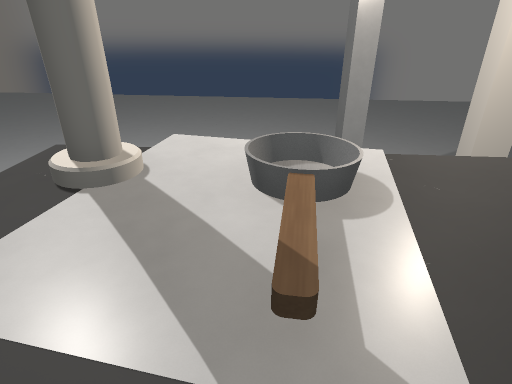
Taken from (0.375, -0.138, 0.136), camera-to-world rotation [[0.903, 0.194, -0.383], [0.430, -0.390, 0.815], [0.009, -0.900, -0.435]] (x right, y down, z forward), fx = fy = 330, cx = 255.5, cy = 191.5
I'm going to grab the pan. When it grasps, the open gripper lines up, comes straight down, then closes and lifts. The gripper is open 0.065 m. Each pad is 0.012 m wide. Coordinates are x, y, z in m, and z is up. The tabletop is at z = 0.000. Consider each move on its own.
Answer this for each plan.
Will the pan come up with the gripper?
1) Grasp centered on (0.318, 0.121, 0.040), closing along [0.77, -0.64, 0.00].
No
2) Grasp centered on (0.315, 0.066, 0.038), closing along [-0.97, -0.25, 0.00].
No
